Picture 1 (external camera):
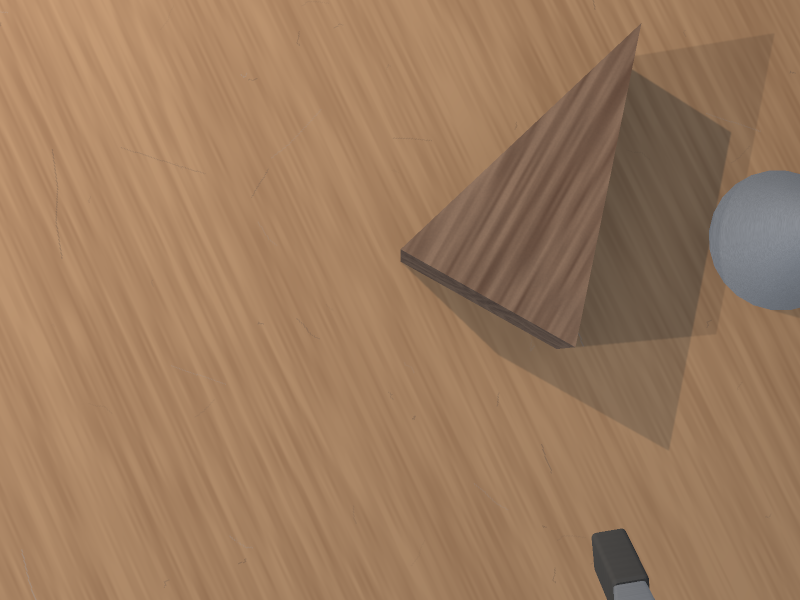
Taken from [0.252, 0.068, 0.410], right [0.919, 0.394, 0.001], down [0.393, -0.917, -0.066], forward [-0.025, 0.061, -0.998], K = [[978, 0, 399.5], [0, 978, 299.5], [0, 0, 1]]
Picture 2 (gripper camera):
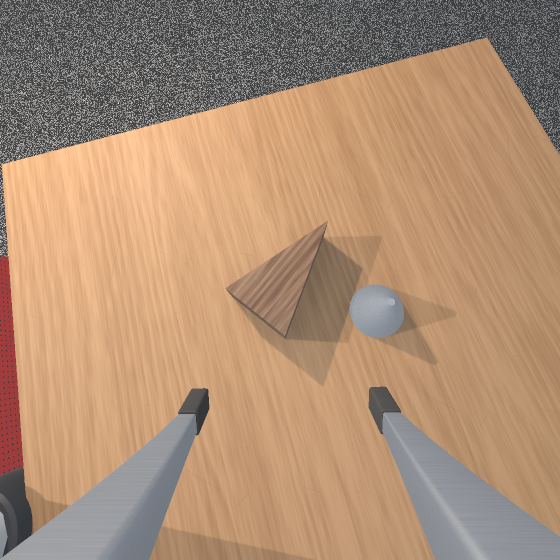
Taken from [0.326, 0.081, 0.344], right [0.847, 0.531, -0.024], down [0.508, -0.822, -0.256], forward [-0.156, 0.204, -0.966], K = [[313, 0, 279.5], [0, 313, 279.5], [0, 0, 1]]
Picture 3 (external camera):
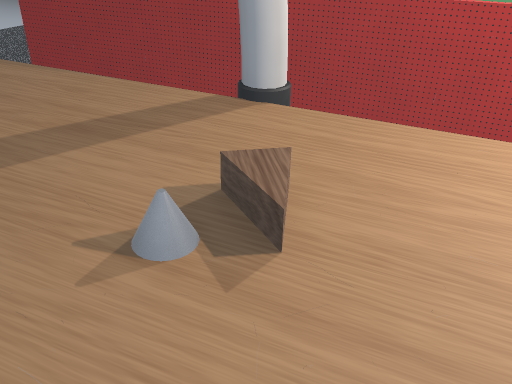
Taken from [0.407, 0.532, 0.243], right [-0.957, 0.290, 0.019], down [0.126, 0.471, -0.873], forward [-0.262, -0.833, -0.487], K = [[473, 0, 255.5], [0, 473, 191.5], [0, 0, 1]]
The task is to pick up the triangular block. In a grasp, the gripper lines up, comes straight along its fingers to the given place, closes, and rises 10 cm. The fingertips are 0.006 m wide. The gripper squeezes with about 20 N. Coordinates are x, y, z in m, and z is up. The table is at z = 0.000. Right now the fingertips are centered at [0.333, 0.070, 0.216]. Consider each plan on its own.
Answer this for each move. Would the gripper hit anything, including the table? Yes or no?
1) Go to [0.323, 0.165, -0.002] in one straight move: Yes
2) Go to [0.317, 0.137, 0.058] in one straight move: No
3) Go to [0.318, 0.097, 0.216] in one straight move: No
